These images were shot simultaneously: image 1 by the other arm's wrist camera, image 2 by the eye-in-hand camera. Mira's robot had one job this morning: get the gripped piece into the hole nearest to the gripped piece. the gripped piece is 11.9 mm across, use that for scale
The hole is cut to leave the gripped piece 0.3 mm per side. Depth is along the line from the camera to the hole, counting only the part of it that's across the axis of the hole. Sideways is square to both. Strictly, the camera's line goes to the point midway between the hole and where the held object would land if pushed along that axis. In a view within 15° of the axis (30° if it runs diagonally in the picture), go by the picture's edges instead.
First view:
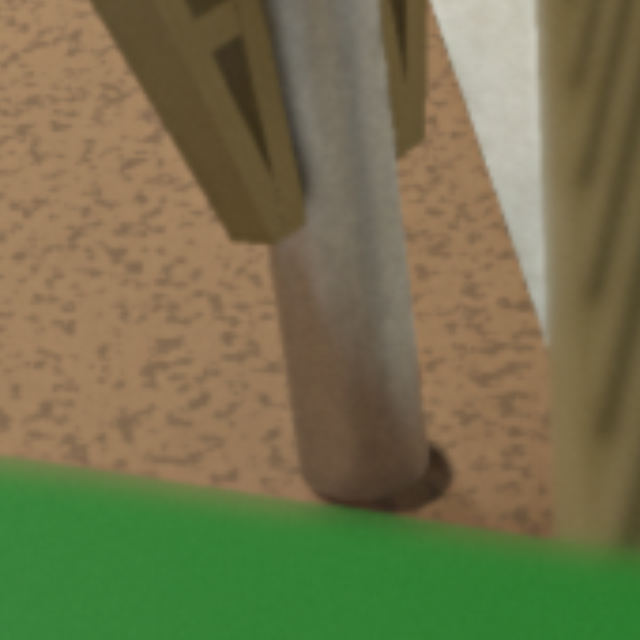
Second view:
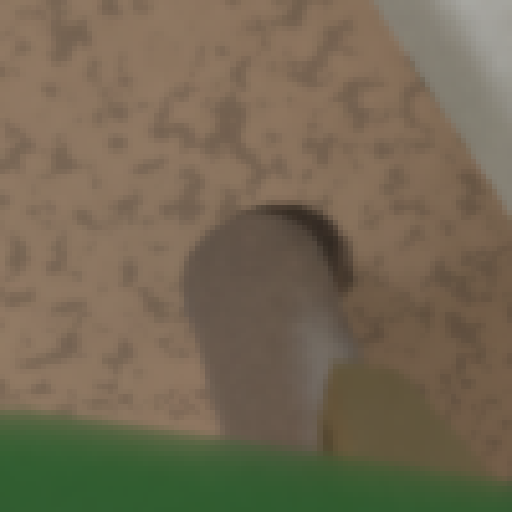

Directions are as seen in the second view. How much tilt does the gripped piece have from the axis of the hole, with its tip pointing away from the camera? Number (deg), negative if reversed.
-1
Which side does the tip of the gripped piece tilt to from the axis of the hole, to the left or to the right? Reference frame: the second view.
Right
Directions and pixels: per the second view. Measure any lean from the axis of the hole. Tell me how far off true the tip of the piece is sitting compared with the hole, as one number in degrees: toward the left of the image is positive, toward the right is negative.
-3°
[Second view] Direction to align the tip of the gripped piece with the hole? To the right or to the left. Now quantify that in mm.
Right, 1.6 mm
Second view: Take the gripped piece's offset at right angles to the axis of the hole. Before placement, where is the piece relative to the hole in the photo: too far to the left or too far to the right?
It's too far to the left.
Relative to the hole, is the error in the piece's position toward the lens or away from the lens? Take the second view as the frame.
Toward the lens
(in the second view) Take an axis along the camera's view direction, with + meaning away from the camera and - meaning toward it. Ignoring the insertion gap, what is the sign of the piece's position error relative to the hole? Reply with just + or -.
-
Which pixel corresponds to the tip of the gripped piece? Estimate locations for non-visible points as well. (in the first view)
(364, 461)
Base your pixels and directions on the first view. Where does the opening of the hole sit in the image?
(382, 472)
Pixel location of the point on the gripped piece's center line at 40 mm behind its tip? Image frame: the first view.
(314, 76)
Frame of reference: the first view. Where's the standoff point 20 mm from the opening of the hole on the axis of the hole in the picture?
(373, 285)
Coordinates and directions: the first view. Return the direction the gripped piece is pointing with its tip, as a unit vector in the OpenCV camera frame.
[0.14, 0.79, 0.60]
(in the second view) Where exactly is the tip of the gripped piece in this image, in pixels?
(253, 277)
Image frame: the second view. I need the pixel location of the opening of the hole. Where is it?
(274, 275)
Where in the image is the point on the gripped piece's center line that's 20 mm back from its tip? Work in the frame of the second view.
(299, 416)
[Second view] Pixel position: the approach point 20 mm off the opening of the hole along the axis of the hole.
(336, 401)
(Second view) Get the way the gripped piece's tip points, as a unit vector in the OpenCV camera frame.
[-0.14, -0.58, 0.80]
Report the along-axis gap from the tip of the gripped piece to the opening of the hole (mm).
0.5 mm
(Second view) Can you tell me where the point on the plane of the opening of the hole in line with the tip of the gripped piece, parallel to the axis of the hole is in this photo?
(251, 274)
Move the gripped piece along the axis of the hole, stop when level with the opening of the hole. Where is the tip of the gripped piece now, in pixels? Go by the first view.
(364, 466)
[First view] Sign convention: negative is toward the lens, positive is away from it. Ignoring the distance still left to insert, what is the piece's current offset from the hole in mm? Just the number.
1.1
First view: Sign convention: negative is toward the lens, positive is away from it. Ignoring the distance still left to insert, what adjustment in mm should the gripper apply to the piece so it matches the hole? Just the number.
-1.1
